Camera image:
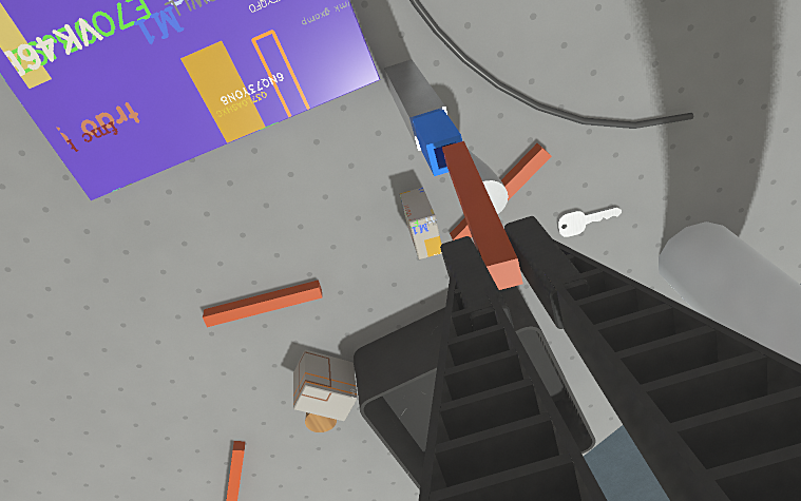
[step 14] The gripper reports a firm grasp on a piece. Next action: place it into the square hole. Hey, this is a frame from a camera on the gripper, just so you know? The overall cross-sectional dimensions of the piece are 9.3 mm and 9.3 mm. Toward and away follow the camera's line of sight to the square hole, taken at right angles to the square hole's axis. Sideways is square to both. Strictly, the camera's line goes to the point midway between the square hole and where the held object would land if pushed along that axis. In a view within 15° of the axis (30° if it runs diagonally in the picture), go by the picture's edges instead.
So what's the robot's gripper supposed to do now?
Swing the piece's rear end 4 deg right, pivoting on its tip. Move the piece 3.2 mm left. Then push it straight in.

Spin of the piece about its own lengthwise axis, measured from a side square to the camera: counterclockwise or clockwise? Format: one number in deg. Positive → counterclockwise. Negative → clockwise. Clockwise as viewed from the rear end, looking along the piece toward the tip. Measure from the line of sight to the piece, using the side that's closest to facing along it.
-7

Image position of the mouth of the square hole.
(447, 155)

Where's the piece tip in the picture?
(455, 154)

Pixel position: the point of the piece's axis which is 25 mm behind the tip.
(466, 181)

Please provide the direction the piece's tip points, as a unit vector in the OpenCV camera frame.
[-0.02, -0.48, 0.88]

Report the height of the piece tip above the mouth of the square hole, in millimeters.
3.1

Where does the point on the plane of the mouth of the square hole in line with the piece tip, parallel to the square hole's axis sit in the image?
(453, 151)
